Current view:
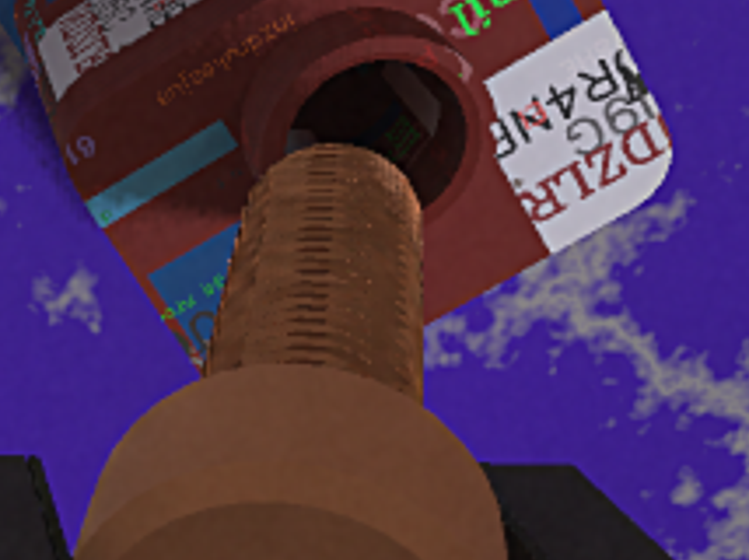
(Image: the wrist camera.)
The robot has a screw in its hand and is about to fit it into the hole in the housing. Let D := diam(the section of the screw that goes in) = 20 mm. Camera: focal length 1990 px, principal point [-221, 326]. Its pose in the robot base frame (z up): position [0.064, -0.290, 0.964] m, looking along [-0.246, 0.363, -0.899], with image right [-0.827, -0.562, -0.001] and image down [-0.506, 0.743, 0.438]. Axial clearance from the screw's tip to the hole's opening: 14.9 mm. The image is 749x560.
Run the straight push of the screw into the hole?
No. Tilt the screw's back end 17° to the right and 4° toward the bottom of the picture, pivoting on its tip. Shift the screw 8.9 mm to the right and 3.3 mm toward the top of the picture. Then push it straight in.
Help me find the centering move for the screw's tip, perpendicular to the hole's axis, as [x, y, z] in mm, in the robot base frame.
[-5.5, -7.8, 0.0]
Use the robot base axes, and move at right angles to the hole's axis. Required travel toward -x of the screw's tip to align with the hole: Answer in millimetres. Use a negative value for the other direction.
5.5
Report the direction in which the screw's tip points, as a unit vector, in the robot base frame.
[-0.28, -0.10, -0.96]
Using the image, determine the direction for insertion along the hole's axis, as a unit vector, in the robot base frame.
[0.00, 0.00, -1.00]
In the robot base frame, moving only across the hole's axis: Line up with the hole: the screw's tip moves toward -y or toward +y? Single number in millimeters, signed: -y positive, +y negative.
7.8
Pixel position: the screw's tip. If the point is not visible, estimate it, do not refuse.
[331, 224]
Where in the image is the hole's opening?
[378, 149]
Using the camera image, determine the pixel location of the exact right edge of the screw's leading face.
[415, 232]
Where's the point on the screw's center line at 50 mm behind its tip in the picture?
[310, 394]
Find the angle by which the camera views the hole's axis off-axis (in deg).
26°
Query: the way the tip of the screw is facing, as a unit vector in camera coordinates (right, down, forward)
[0.29, -0.35, 0.89]
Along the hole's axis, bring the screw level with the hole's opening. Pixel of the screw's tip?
[300, 175]
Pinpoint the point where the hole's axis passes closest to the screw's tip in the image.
[414, 197]
